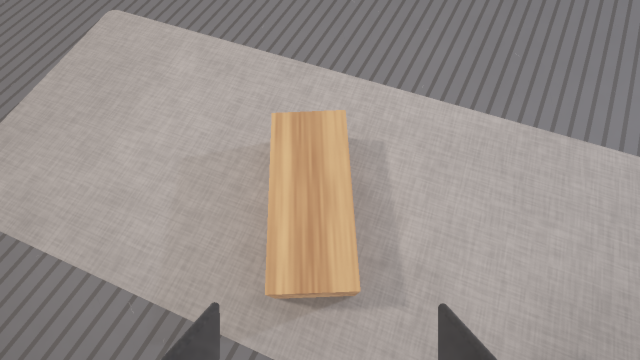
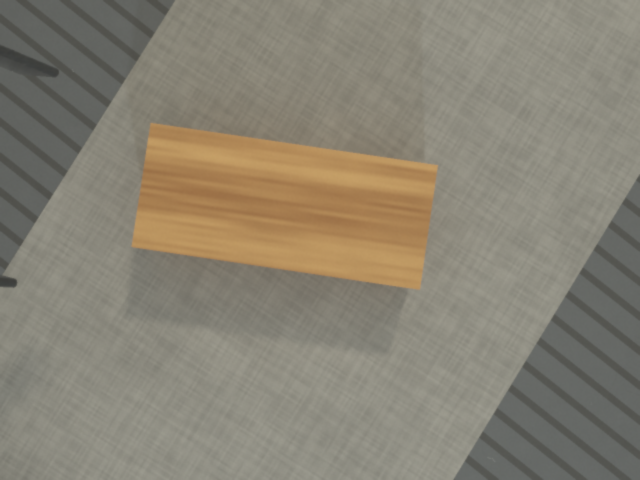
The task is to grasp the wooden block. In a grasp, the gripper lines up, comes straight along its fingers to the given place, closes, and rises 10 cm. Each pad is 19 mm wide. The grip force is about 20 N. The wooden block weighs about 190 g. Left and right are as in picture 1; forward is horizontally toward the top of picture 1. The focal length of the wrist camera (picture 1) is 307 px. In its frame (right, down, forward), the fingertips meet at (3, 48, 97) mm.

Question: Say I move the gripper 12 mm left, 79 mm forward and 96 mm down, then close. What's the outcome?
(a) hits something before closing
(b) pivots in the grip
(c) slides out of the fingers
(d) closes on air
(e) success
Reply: e

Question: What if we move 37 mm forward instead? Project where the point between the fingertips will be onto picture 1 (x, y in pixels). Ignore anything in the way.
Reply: (326, 219)

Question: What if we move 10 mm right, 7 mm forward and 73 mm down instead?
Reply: (347, 312)

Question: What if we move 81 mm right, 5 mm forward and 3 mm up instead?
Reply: (592, 315)

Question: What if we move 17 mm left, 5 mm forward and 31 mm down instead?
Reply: (285, 316)
